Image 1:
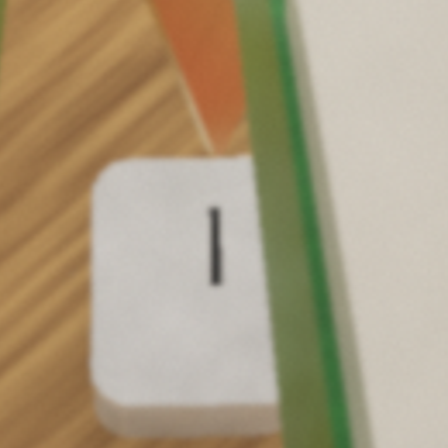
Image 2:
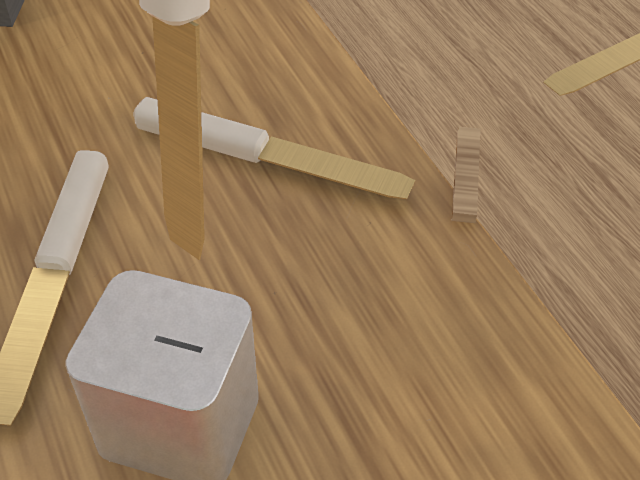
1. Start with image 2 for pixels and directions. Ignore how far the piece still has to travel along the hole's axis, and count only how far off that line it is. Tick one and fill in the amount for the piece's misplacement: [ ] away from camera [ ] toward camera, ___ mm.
Toward camera, 4.5 mm

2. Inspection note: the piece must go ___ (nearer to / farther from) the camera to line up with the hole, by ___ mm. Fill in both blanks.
Farther from, 4.5 mm

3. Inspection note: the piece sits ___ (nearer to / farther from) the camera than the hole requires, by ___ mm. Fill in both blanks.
Nearer to, 4.5 mm

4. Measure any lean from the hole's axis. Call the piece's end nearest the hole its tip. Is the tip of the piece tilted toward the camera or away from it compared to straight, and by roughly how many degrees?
Toward the camera, 9°

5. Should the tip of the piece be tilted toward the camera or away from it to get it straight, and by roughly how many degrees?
Away from the camera, 9°

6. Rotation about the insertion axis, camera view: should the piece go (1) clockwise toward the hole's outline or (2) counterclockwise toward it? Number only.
2

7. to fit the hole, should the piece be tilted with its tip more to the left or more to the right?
right

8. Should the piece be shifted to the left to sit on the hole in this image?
Yes
